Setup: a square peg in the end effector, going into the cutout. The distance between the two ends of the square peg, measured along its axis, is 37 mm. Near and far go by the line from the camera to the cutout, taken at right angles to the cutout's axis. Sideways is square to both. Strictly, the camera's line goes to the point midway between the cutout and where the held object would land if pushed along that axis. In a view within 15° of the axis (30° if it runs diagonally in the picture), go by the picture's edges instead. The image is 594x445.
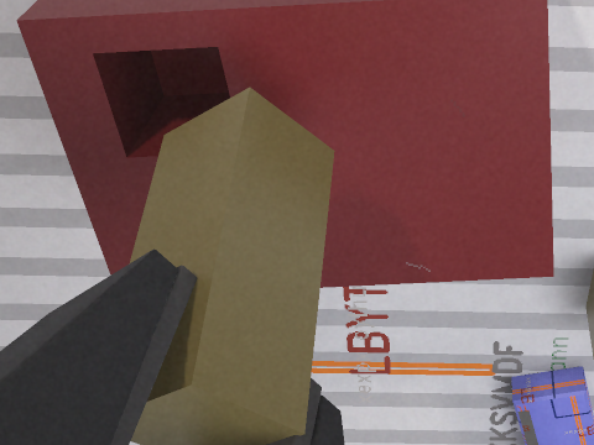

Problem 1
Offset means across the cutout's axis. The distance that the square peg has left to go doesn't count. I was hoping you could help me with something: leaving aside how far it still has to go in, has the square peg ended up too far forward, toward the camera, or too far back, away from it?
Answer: forward
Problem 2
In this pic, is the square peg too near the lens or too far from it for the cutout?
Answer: Too near
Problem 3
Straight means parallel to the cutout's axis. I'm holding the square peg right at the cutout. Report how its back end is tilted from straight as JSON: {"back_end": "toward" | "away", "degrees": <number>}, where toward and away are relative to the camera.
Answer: {"back_end": "away", "degrees": 15}
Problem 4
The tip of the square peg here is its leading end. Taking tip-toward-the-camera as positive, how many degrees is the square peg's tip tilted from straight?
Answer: 15 degrees
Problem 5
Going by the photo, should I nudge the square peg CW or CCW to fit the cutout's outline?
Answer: Nudge it 31° CW.
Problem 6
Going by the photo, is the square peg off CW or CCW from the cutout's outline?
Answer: It's off 31° CCW.
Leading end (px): (250, 142)
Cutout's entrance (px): (170, 104)
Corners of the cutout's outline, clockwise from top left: (92, 53), (218, 46), (243, 151), (126, 157)
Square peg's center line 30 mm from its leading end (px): (209, 363)
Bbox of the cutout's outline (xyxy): [92, 46, 243, 157]
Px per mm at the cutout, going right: 7.6
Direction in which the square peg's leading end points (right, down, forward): [-0.03, -0.76, 0.65]
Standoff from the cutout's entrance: 11.9 mm
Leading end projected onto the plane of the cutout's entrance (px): (269, 95)
